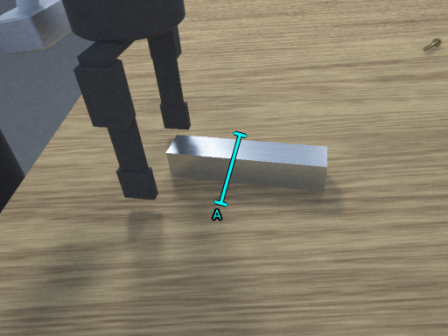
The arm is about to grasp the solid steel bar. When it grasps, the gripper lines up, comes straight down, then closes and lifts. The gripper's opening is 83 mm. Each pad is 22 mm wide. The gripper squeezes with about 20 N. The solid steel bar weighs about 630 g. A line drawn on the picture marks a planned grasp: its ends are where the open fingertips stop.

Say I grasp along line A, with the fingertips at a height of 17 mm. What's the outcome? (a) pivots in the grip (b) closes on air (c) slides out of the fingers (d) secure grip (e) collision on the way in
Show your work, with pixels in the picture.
Open fingertips: [220, 203] and [240, 134]
Way in: clear.
The fingers overlap it by 9 mm from their tips.
Width at the pads: 25 mm
Once gripped, the pads press on it head-on.
Weight: about 630 g
Center of mass: [247, 161], 11 mm horizontally from the middle of where it's gripped
The pads can hold that.
Answer: d
